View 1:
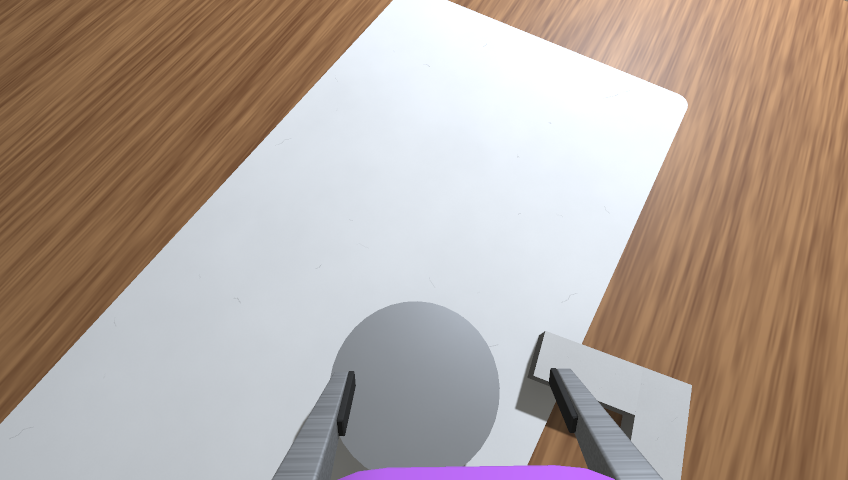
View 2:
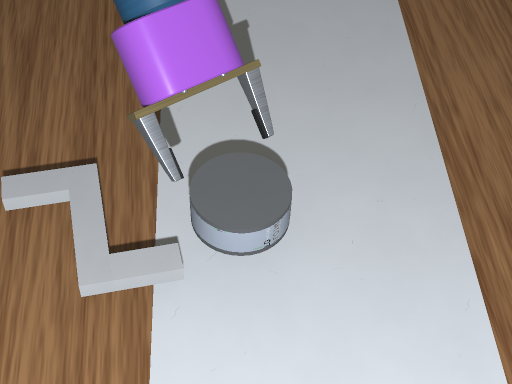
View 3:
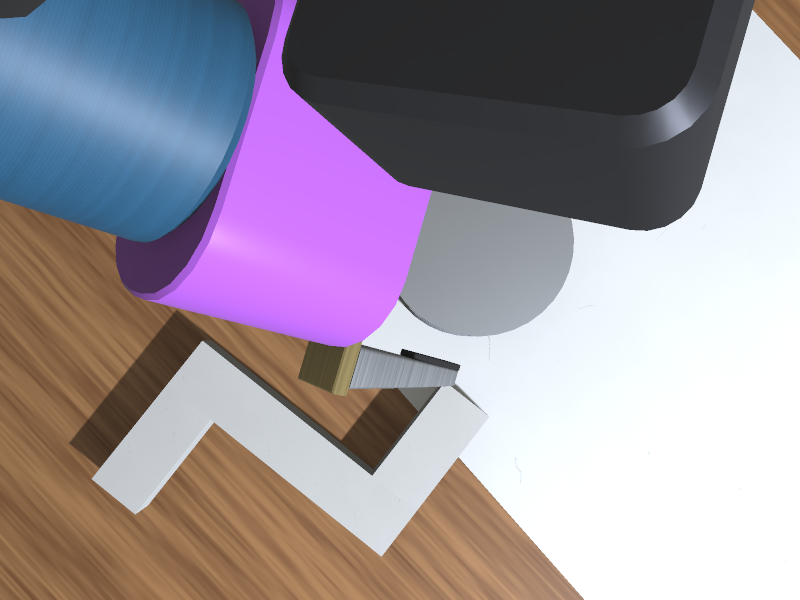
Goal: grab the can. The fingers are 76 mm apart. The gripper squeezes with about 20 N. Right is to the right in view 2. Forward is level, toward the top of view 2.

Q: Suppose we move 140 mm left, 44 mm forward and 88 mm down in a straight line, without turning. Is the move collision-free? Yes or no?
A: No
